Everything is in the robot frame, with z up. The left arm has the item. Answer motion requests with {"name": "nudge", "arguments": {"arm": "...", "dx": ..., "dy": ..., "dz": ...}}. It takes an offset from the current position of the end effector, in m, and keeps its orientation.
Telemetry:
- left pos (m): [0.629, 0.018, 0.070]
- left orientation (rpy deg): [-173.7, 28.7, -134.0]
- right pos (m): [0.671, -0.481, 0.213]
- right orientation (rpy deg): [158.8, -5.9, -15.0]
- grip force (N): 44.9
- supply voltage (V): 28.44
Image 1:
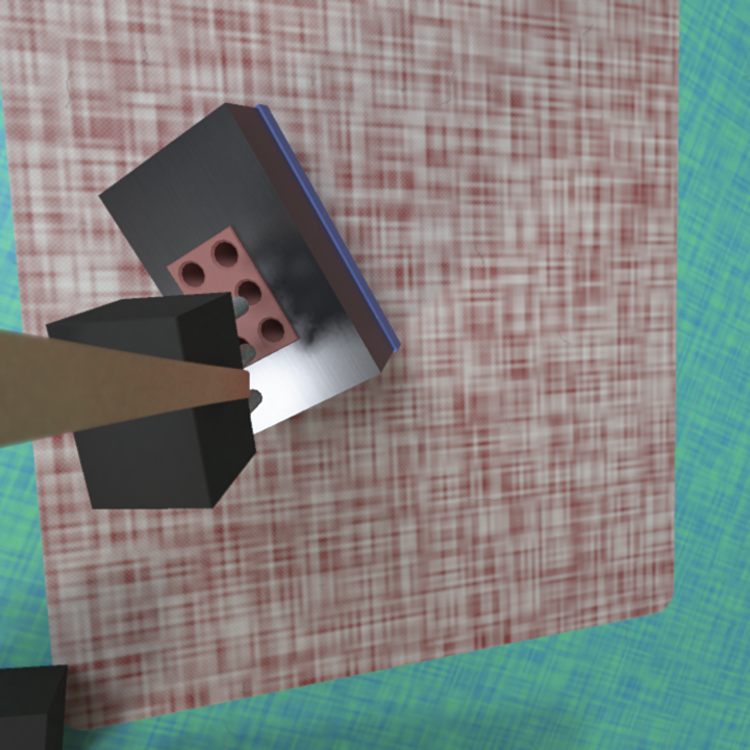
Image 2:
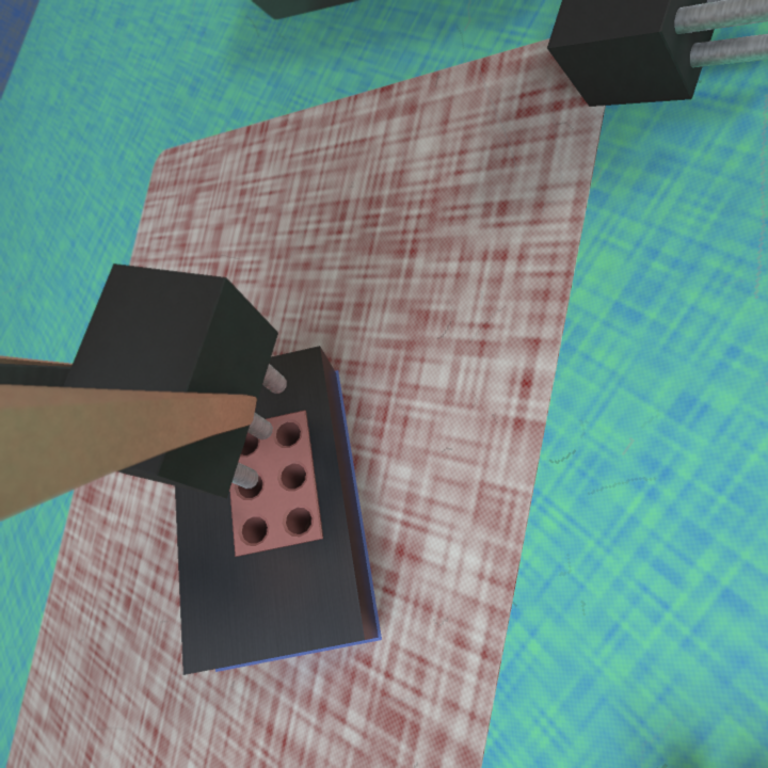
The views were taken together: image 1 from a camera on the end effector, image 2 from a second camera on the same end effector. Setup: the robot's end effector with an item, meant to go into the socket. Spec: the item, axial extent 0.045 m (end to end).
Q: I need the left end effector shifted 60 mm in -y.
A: {"name": "nudge", "arguments": {"arm": "left", "dx": 0.000, "dy": -0.060, "dz": 0.000}}
